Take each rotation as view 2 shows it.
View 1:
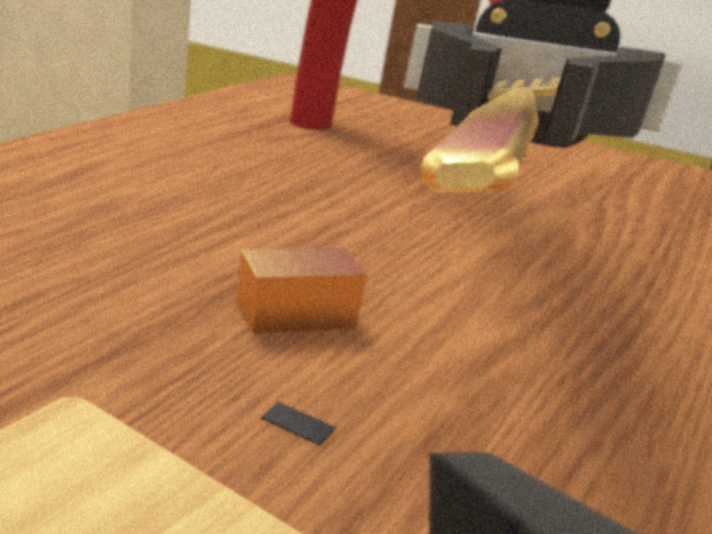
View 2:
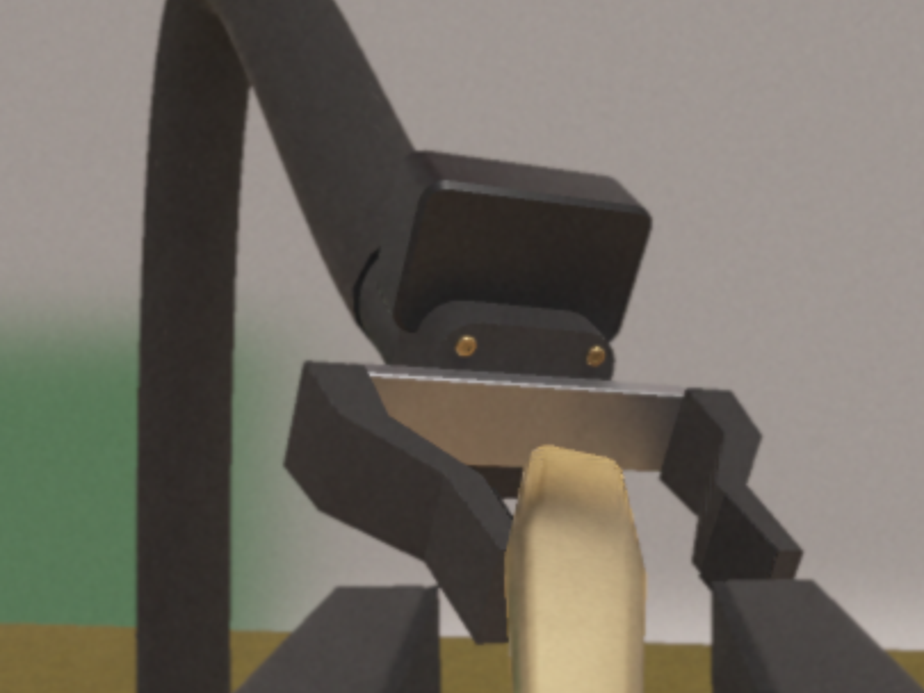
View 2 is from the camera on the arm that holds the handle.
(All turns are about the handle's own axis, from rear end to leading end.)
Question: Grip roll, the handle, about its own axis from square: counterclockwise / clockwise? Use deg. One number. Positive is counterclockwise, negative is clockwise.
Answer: -13
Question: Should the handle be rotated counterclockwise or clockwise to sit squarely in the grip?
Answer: counterclockwise
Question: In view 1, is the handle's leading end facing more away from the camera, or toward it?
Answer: toward
